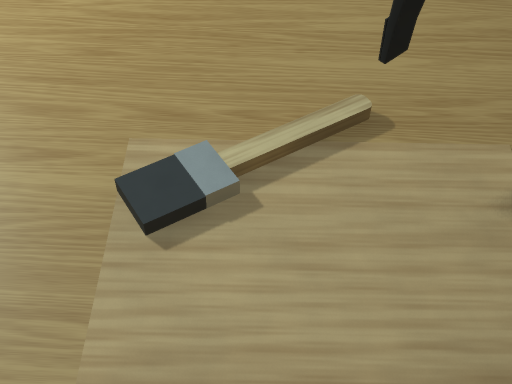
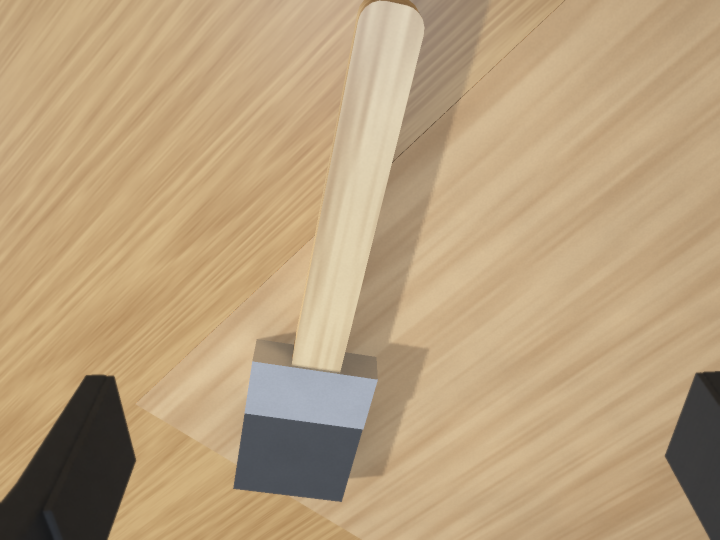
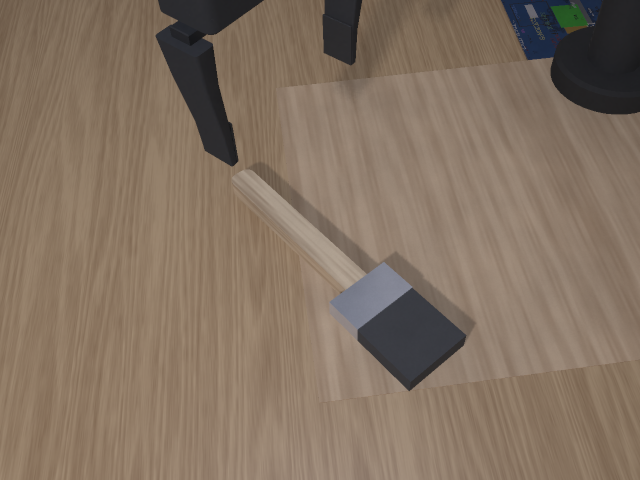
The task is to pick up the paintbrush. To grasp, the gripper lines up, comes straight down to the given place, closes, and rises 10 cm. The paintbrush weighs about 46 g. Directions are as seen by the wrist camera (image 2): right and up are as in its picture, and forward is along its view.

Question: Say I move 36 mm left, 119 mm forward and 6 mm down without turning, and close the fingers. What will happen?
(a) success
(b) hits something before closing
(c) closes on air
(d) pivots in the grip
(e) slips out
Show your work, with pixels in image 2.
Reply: Open fingertips: (148, 358) and (420, 357)
Their height above the table: 8 mm
Way in: clear.
The fingers overlap it by 5 mm from their tips.
Width at the pads: 48 mm
Once gripped, the pads press on it about 5° from head-on.
Weight: about 46 g
Center of mass: (319, 344), 7 mm horizontally from the middle of where it's gripped
The pads can hold that.
Answer: a

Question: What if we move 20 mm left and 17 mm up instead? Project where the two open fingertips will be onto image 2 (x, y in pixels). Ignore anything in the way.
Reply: (15, 322) and (569, 319)

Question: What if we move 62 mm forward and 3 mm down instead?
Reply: (208, 375) and (567, 373)

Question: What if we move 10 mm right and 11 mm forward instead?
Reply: (197, 405) and (699, 402)

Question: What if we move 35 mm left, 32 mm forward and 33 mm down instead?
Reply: (24, 529) and (458, 524)

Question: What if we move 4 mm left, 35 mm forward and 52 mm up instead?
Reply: (165, 163) and (589, 163)
